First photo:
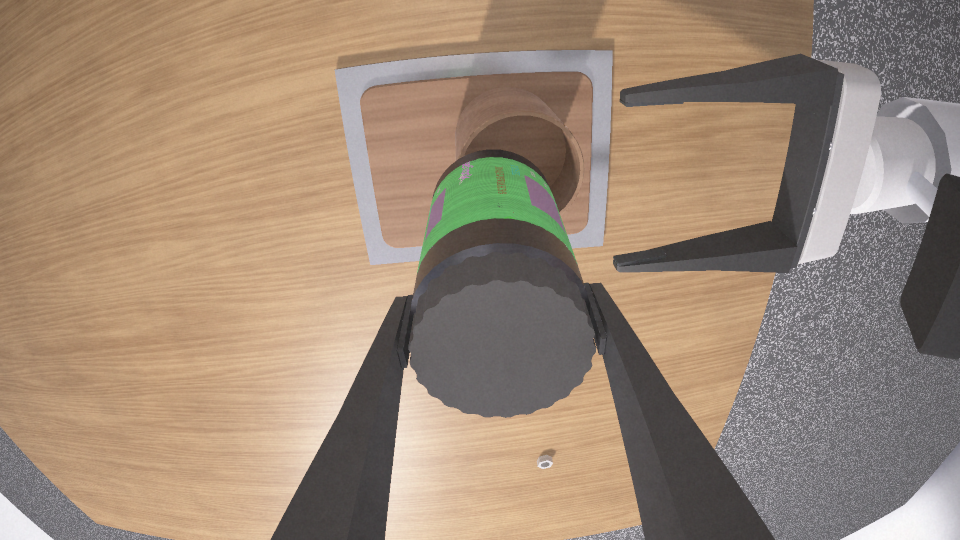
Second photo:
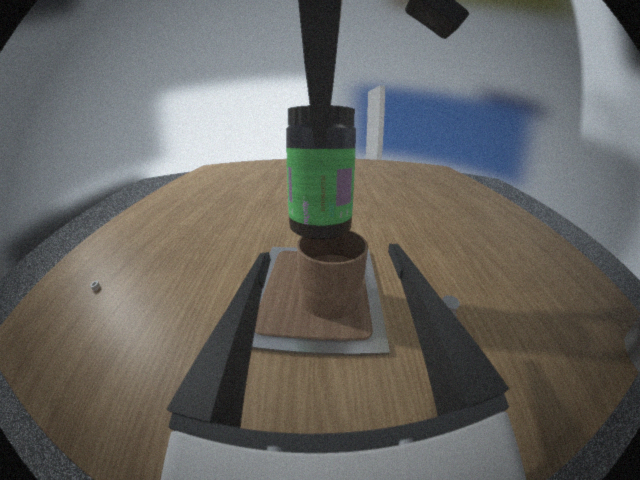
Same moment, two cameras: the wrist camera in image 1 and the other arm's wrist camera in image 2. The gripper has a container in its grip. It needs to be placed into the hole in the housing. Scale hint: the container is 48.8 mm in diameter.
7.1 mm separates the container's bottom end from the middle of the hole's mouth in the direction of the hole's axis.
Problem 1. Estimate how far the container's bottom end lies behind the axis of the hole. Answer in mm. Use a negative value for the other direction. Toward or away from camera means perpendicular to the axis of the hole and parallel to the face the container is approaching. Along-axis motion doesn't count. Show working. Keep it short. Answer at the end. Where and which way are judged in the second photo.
The second photo: leading end at [320, 226], hole at [332, 243]
The first photo: leading end at [492, 204], hole at [521, 174]
Let g be the gap along the axis, d the offset away from the second photo's camera, and s the offset to the right in the second photo
s ≈ -9.5 mm
In the second photo it looks 12.7 mm out along the axis: 0.86 g + 0.51 d + 0.02 s = 12.7
In the first photo it looks -15.6 mm across the axis (right is positive): -0.95 d + 0.3 s = -15.6
Solving: g = 7.0 mm, d = 13.4 mm
=> 13.4
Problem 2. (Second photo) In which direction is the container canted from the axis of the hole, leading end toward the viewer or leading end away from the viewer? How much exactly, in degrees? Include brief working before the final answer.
If it were straight, the container would be seen about 63° from end-on
It's seen about 66° from end-on
Its back end leans 66 - 63 = 3° away from the viewer, so its leading end points toward the viewer
=> Toward, 3 deg
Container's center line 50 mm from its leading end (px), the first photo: [497, 271]
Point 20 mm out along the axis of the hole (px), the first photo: [528, 192]
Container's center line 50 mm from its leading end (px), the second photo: [320, 163]
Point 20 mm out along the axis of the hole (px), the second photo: [333, 219]
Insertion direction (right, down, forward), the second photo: [0.00, 0.87, 0.50]
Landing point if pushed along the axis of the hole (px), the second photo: [320, 234]
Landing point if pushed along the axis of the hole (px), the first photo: [491, 197]
